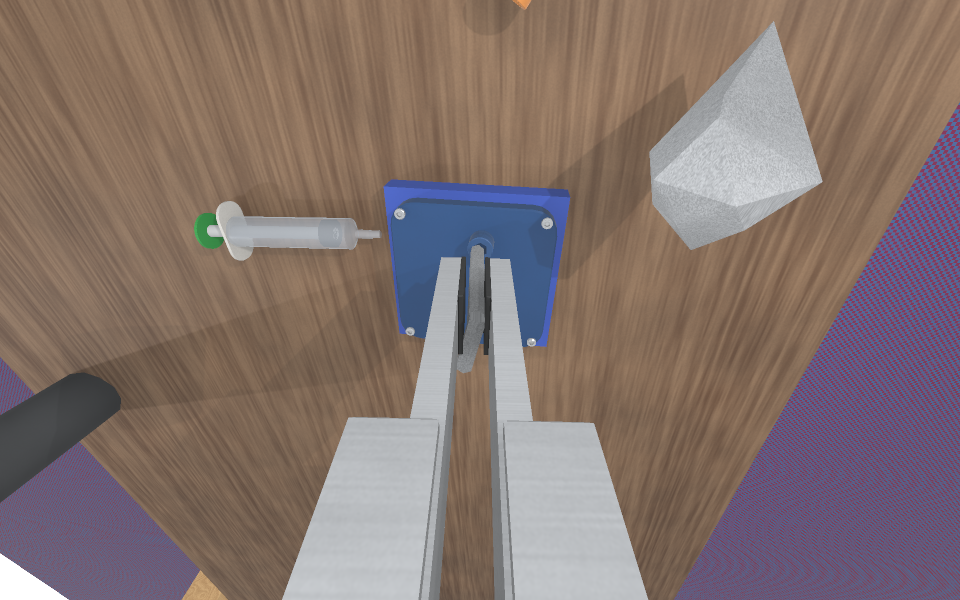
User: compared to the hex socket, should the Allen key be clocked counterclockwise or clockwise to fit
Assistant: counterclockwise
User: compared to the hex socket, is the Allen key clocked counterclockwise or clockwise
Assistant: clockwise
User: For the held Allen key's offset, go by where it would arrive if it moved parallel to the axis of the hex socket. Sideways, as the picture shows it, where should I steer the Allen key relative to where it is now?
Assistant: Further right
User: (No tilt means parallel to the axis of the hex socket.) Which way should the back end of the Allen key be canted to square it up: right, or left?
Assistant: It should be canted left.
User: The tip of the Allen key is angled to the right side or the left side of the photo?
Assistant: It is angled to the left side.
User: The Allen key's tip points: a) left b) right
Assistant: a
